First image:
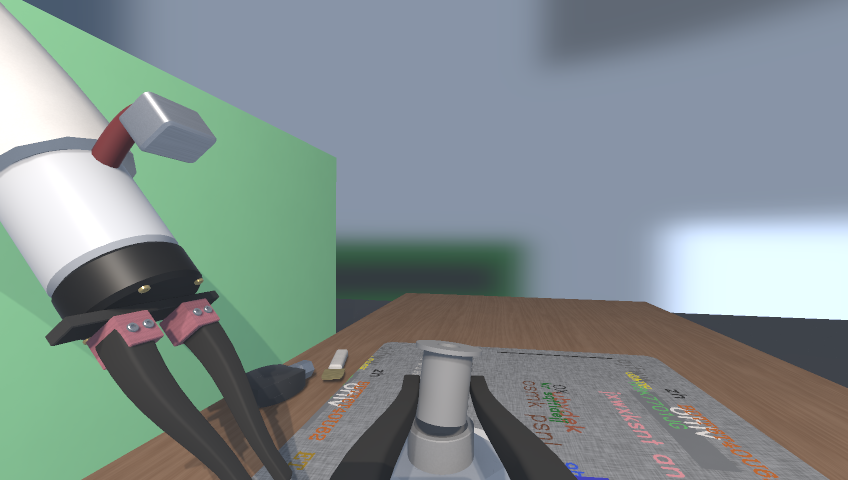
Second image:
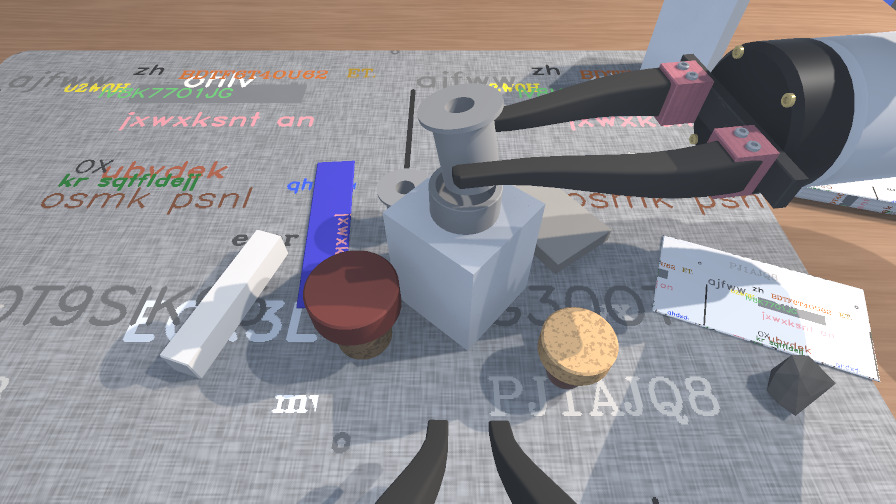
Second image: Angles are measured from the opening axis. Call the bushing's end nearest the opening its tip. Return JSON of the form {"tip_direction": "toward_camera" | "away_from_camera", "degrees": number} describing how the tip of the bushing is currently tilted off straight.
{"tip_direction": "toward_camera", "degrees": 5}

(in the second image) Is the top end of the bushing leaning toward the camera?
No

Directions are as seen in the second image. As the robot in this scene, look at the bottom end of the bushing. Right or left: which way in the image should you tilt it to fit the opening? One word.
left

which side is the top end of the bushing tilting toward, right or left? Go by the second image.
left

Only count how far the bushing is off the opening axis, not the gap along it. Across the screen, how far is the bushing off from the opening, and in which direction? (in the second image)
2.5 mm to the right
